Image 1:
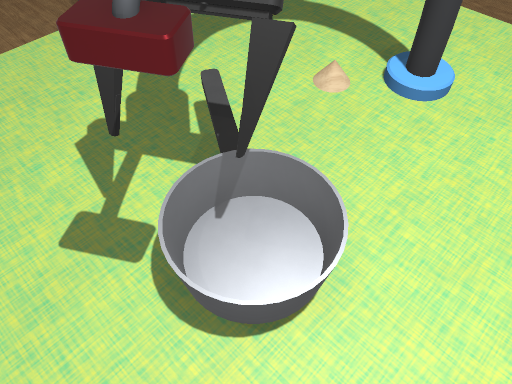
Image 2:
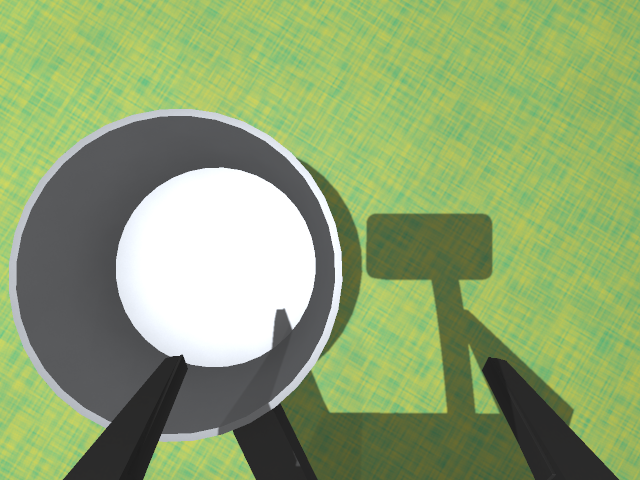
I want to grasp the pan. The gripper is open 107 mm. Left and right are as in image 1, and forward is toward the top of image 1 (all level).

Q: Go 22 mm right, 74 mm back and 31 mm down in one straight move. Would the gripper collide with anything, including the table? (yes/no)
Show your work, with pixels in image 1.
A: Path of the gripper's tip: (175, 146) to (197, 240)
Height above the table: 98 mm to 67 mm
Nothing is in the way.
Answer: no
